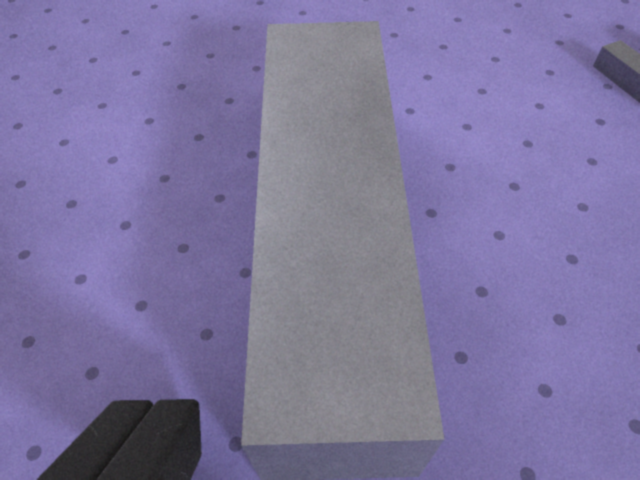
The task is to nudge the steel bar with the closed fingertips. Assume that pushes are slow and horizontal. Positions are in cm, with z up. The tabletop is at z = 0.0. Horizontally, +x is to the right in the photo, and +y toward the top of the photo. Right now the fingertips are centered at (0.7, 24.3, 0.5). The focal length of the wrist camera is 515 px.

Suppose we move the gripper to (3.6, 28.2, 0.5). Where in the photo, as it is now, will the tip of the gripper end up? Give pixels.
(292, 276)

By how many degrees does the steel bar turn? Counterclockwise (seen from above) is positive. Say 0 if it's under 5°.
14

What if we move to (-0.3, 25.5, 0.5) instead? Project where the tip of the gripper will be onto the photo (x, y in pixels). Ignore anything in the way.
(124, 377)

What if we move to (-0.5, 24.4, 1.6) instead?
(84, 409)
